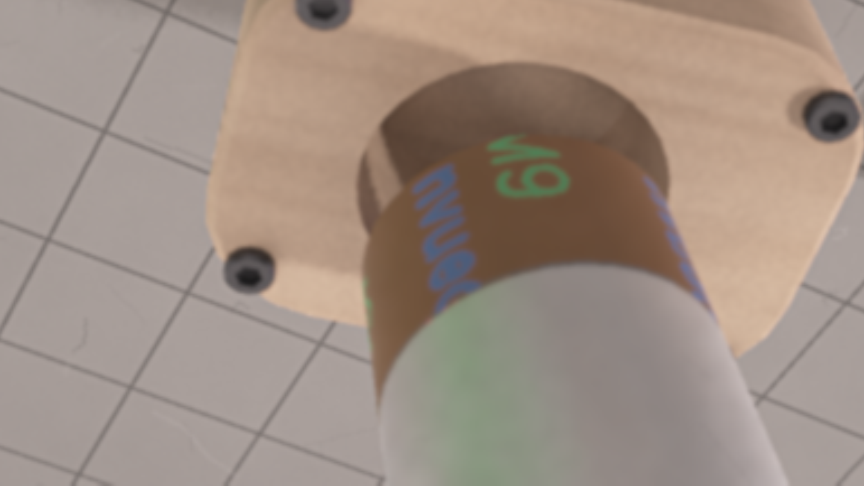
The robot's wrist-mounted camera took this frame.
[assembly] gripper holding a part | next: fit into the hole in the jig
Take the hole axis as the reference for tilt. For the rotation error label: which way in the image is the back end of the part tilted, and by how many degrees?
Right, 7.0°
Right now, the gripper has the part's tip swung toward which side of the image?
Left
